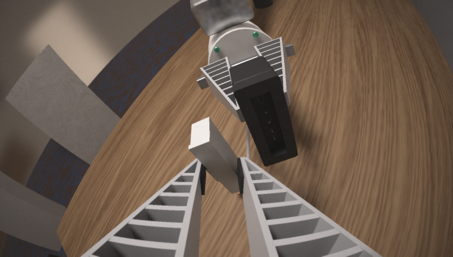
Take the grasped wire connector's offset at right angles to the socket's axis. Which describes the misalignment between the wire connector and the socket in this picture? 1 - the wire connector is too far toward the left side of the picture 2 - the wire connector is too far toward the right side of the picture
1
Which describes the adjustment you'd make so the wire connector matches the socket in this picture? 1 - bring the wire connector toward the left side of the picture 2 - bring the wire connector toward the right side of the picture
2
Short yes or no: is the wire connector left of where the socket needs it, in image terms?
Yes
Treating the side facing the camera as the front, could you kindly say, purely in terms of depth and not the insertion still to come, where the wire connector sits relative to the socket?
Behind it
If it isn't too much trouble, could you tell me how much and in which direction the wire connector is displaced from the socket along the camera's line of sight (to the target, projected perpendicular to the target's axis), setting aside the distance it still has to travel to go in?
3.4 mm away from the camera
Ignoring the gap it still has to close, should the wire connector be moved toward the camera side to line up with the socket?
Yes
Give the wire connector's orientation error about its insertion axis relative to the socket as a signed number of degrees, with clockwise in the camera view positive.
-3.0°
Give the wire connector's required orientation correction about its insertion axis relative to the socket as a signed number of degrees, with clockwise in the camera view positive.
3.0°
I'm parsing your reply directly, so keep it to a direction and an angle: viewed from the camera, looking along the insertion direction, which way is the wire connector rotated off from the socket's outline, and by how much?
counterclockwise 3.0°
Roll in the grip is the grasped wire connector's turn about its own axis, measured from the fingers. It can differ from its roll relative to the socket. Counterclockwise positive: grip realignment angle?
-25.5°
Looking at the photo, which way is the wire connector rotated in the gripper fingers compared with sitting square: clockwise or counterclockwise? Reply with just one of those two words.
counterclockwise
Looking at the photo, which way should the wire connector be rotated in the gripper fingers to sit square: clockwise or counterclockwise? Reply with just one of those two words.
clockwise
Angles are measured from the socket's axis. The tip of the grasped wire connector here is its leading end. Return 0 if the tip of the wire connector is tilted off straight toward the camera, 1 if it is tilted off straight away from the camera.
0
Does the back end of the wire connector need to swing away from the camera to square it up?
No
